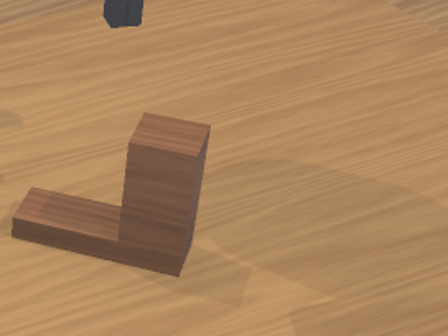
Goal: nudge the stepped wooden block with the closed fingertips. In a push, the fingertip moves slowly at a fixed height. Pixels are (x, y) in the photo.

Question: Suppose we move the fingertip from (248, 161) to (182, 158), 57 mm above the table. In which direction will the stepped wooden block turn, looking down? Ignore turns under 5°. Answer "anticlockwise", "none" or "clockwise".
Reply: clockwise

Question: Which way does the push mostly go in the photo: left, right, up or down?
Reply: left
